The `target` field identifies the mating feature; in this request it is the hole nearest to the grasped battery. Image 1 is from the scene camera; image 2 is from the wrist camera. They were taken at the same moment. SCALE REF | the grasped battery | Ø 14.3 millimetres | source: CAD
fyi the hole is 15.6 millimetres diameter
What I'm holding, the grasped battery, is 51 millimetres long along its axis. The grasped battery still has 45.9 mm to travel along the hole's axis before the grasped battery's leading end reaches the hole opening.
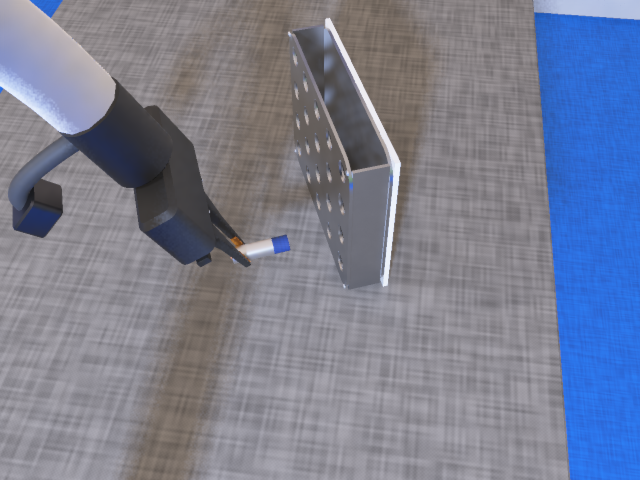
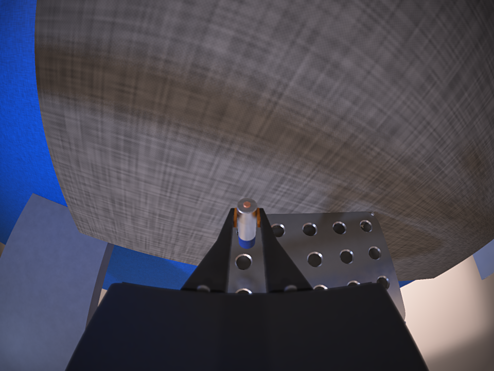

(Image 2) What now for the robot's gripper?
Swing the grasped battery's back end 2° toward the camera, pivoting on its tip. Move the grasped battery 3.5 mm left. Then guide it straight in.
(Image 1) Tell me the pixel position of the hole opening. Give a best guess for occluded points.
[340, 234]
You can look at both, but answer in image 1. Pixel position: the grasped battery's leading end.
[288, 242]
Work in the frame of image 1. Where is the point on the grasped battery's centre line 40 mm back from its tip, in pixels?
[243, 253]
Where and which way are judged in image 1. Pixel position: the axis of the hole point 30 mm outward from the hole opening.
[307, 241]
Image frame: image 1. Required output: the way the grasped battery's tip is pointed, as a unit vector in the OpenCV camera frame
[0.96, -0.23, 0.13]
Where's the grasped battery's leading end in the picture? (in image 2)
[246, 241]
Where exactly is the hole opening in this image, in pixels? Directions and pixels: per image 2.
[243, 261]
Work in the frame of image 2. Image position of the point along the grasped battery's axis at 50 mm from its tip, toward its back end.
[247, 205]
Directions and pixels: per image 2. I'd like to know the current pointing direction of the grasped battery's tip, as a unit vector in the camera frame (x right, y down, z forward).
[0.00, 0.70, 0.71]
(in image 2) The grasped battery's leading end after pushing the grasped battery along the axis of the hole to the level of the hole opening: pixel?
[246, 262]
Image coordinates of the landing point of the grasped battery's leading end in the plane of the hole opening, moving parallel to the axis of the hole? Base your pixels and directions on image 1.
[339, 231]
